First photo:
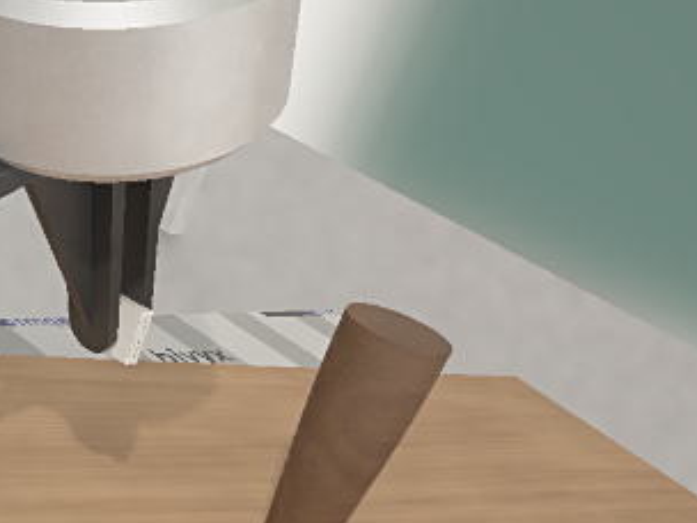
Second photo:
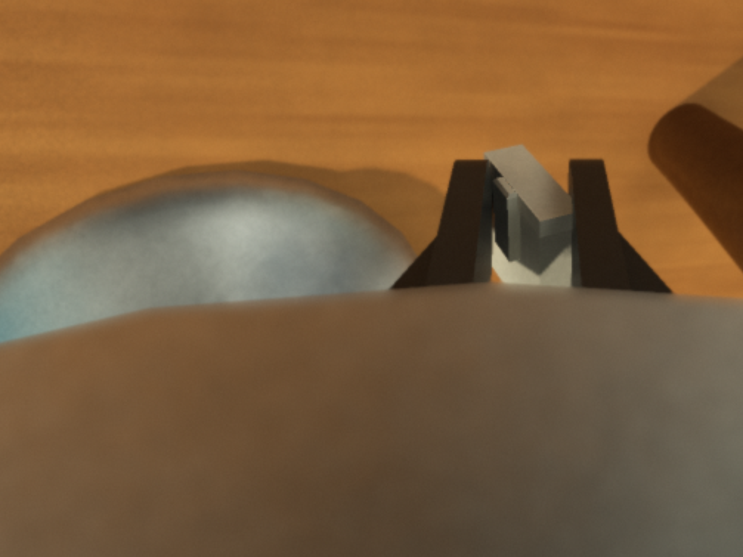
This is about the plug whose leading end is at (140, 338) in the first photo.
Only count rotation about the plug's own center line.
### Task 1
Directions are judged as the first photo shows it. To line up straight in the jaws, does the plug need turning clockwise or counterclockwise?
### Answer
Counterclockwise

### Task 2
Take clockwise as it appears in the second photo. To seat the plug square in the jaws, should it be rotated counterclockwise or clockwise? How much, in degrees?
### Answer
Clockwise, 24°

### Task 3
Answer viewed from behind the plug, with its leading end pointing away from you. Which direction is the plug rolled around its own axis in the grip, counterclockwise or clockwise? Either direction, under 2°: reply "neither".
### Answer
Counterclockwise

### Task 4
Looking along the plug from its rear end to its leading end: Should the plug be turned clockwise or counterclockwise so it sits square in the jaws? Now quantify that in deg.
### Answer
Clockwise, 24°
